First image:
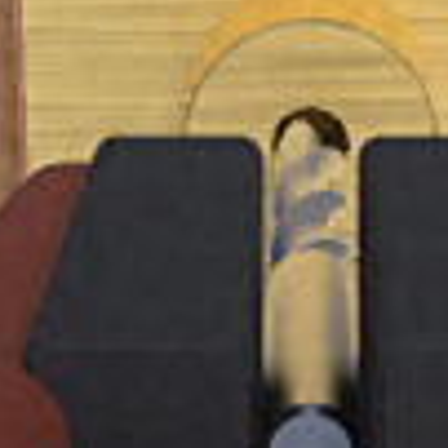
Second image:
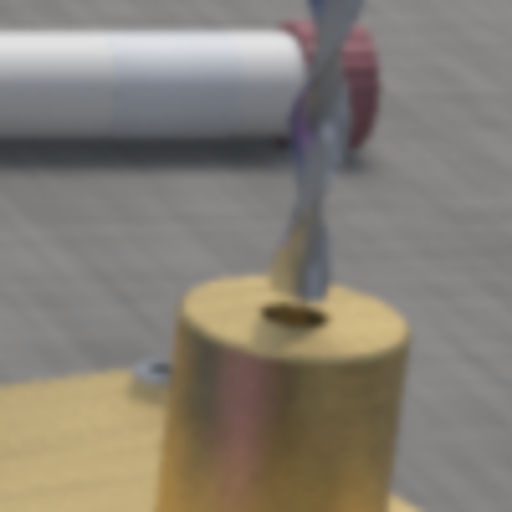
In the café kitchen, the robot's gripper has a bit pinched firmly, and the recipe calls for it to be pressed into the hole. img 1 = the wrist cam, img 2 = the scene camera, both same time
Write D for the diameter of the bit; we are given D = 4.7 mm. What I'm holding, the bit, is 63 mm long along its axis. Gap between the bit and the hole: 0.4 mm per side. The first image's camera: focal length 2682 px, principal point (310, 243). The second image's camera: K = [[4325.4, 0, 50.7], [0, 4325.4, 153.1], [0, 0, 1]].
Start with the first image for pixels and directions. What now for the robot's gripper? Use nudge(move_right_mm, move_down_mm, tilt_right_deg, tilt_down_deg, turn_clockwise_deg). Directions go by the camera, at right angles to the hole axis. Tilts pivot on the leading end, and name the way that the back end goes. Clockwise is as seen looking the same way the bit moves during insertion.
nudge(0.0, 0.0, 0, 0, 0)
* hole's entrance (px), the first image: (310, 145)
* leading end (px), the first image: (310, 151)
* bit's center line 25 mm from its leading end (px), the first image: (310, 243)
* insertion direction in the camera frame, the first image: [0.00, -0.25, 0.97]
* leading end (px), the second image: (297, 294)
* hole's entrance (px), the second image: (294, 315)
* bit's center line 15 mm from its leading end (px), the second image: (320, 108)
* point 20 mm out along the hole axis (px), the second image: (325, 66)
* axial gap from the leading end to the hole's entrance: 1.7 mm
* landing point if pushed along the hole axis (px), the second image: (295, 315)
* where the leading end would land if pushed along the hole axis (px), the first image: (310, 145)
